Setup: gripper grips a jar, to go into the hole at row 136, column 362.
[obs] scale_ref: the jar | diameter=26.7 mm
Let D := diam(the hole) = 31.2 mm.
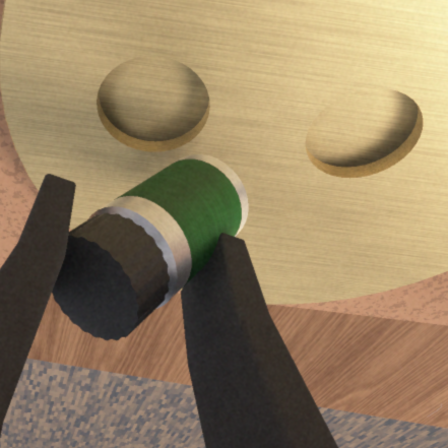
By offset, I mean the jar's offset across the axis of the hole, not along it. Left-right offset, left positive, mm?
44 mm

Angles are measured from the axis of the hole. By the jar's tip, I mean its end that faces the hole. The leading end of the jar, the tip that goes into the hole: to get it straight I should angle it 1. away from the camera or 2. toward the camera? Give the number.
2

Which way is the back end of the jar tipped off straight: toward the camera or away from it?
The back end is tipped toward the camera.

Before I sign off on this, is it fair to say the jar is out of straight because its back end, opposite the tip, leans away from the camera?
No

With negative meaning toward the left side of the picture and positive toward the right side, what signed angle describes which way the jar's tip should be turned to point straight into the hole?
-23.4°

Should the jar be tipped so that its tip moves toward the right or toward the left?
Its tip should move toward the left.

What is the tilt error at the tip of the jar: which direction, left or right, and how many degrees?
Right, 23.4°
